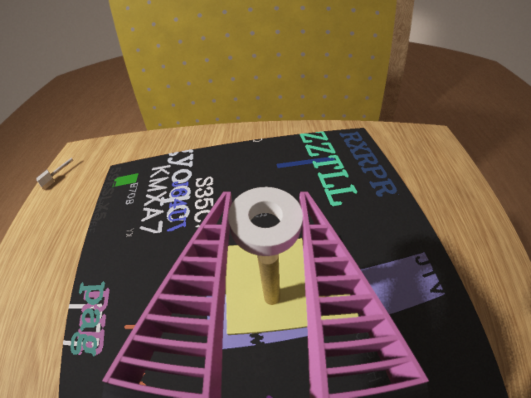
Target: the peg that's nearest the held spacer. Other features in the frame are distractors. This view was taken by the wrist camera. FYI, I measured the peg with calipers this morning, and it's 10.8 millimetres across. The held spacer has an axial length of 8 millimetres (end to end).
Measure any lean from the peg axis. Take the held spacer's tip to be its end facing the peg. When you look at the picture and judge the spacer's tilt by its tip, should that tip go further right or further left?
The tip should go further right.
